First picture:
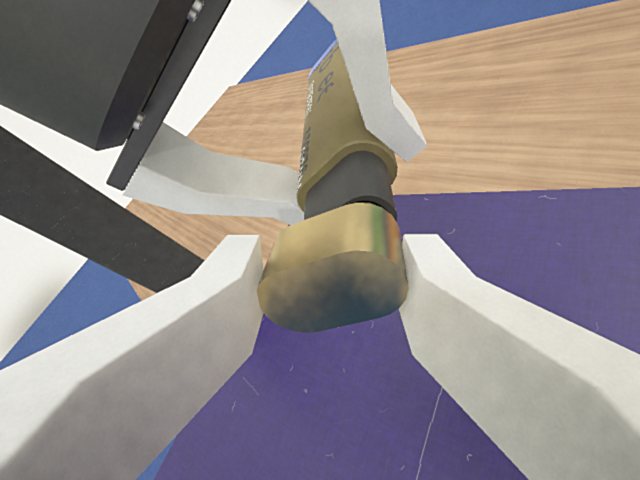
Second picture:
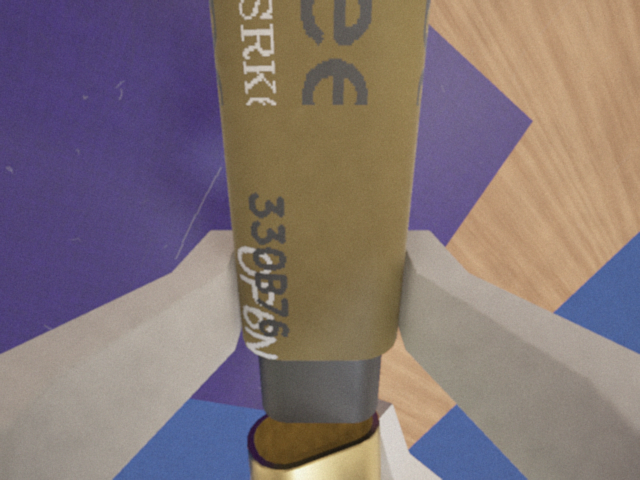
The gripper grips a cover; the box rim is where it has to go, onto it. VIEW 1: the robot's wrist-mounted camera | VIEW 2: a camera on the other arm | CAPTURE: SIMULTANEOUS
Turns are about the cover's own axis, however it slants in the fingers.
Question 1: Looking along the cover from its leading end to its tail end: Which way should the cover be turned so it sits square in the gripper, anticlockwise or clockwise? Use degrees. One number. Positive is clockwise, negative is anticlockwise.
-25
